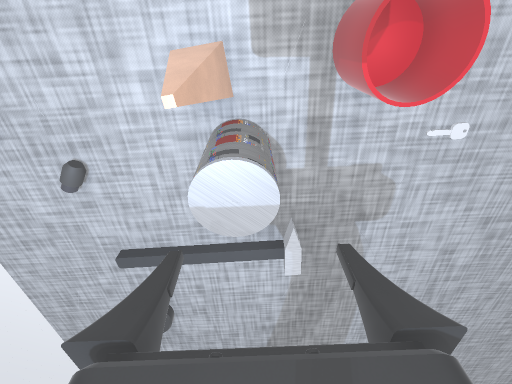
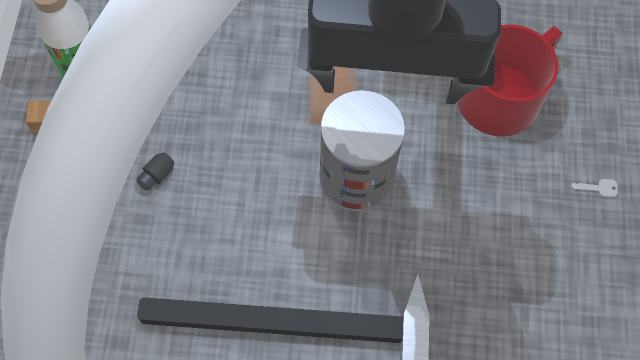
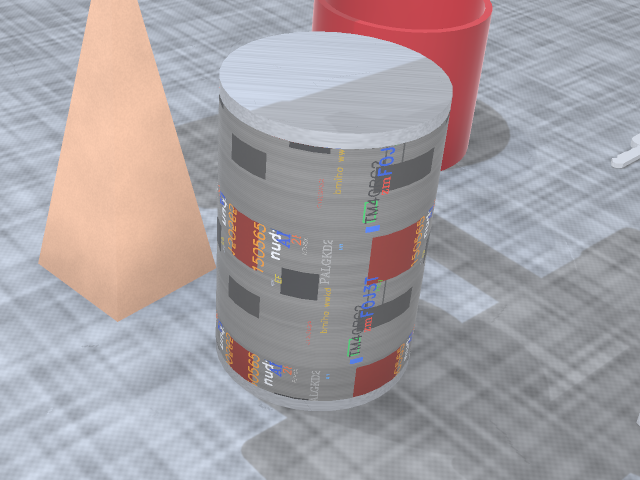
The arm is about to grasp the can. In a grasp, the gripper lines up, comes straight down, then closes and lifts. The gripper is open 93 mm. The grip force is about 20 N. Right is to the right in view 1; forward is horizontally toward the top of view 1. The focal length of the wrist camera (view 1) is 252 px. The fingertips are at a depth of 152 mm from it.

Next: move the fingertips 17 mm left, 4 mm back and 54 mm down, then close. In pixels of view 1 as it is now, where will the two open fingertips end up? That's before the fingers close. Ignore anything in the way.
(177, 207) and (294, 202)

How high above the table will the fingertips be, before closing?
114 mm

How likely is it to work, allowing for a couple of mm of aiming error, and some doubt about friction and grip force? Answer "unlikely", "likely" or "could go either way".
unlikely

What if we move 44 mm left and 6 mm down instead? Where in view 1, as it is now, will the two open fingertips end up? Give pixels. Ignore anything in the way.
(115, 247) and (264, 241)

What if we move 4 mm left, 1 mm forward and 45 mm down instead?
(191, 209) and (314, 204)

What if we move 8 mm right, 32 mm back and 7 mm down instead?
(203, 279) and (336, 273)

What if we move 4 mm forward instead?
(182, 248) and (337, 242)
